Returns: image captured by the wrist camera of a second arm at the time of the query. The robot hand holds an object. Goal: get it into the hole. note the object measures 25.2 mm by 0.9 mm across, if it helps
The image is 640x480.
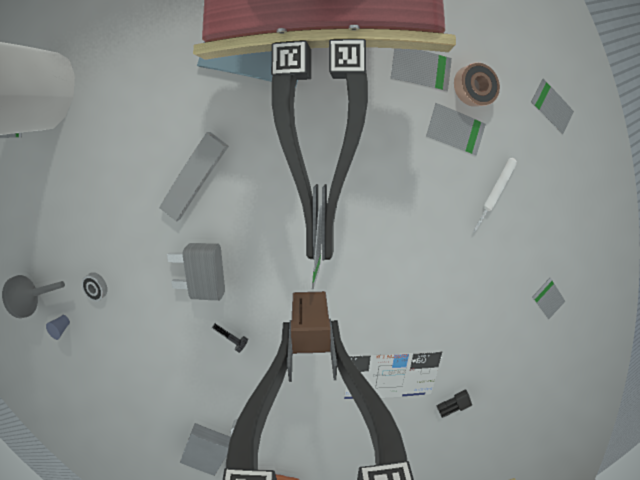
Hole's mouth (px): [300, 310]
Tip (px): [316, 278]
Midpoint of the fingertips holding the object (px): [320, 257]
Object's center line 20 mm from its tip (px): [318, 244]
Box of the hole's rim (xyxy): [299, 297, 301, 324]
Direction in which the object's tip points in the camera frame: [-0.08, 0.94, 0.34]
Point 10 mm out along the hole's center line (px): [299, 294]
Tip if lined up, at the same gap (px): [299, 288]
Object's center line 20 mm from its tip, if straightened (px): [315, 244]
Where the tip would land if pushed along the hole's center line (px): [316, 300]
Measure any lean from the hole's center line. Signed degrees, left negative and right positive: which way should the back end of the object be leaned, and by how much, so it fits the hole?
-5°
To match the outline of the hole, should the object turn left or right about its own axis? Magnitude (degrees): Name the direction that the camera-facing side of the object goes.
10° right
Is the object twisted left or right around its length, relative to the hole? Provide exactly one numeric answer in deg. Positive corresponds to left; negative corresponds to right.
10
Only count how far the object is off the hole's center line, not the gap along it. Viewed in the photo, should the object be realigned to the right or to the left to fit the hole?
Left
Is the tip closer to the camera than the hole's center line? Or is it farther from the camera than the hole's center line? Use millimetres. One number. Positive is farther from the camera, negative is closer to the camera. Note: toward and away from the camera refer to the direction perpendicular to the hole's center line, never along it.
9.9
